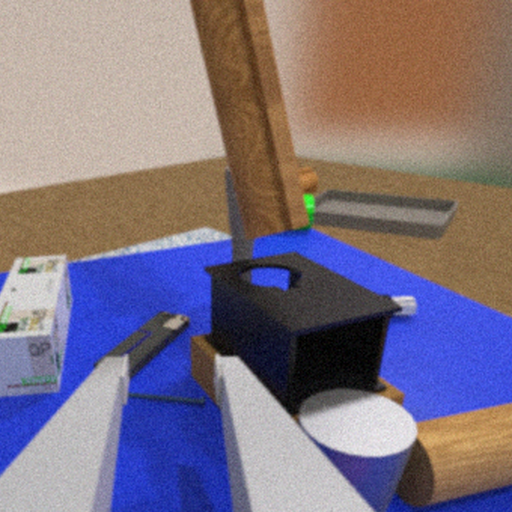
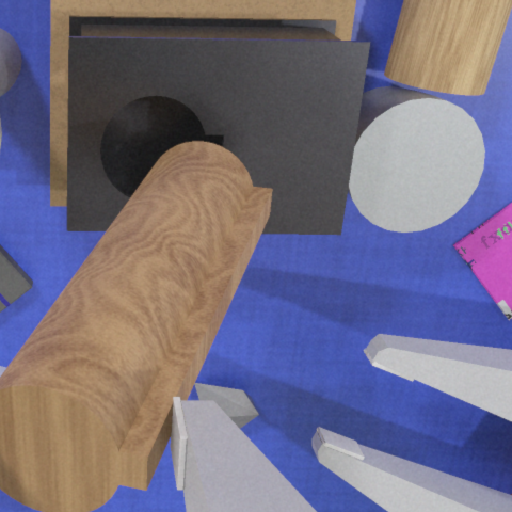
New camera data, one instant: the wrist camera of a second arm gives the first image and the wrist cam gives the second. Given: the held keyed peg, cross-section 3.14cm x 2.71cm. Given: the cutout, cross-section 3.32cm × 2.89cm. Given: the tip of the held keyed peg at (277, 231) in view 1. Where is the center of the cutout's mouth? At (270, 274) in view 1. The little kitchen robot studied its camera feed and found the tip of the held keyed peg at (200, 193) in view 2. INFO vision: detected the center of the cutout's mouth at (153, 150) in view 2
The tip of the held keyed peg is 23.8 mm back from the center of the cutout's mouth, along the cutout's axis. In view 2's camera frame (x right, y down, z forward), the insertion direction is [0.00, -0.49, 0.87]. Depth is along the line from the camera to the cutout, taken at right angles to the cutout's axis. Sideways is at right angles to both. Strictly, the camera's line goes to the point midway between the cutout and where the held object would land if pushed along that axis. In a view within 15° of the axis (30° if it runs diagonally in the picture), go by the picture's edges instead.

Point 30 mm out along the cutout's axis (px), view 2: (162, 182)
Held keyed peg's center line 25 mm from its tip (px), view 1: (263, 171)
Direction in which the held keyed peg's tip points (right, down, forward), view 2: [0.33, -0.56, 0.76]
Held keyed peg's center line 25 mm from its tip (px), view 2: (174, 235)
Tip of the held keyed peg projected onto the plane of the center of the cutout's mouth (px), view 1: (273, 283)
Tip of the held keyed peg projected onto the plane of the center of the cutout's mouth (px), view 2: (190, 167)
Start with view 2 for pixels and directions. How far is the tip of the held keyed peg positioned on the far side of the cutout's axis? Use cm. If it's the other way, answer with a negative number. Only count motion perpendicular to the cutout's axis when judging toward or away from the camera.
0.8
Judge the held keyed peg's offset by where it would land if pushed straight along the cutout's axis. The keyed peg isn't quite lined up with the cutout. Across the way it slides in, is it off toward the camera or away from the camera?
away
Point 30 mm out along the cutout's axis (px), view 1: (274, 209)
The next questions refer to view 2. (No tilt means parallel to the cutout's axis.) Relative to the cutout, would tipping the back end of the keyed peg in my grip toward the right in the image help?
Yes
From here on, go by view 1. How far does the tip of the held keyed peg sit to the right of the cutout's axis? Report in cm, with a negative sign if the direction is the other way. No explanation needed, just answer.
0.2
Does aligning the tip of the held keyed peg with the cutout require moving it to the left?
Yes
